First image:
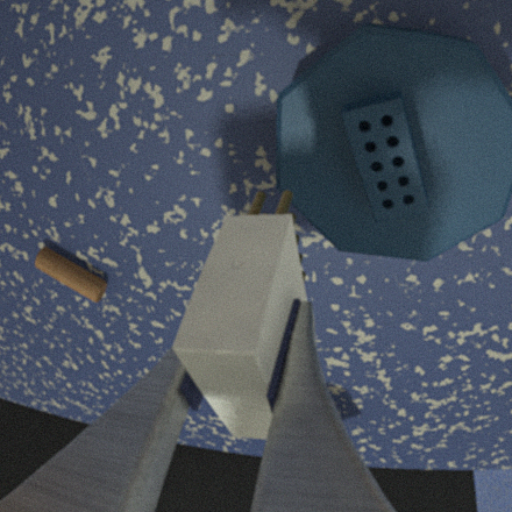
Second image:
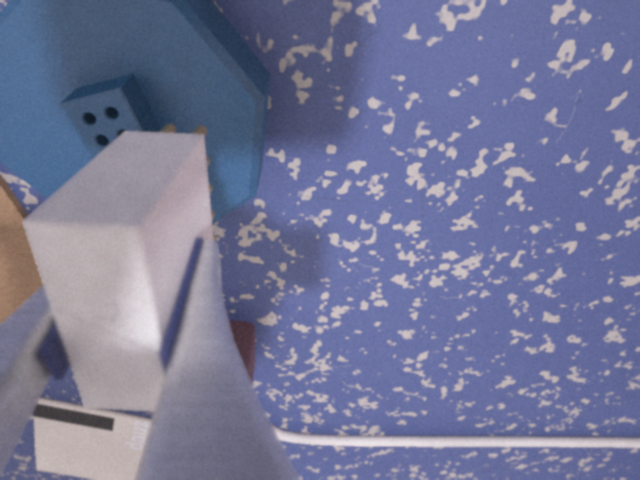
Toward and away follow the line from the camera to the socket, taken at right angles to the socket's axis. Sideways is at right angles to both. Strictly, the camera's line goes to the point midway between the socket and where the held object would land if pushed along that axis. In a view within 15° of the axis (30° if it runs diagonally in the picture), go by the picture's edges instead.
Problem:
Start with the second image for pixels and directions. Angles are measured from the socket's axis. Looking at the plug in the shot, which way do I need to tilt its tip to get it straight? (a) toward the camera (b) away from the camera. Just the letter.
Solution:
a
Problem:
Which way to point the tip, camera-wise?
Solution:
Toward the camera.
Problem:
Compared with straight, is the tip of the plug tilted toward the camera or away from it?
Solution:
The tip is tilted 5° away from the camera.
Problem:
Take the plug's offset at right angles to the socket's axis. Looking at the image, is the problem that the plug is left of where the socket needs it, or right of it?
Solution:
It's right of it.
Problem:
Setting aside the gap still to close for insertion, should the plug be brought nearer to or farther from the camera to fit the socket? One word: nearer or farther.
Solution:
farther
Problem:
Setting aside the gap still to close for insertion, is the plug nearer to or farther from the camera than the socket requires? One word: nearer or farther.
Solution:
nearer
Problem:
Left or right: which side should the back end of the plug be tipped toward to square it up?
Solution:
Right
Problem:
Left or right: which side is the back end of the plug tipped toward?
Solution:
Left
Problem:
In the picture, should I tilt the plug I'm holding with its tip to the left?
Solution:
Yes
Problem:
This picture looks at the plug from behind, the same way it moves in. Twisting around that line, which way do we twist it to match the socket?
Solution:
Counterclockwise.
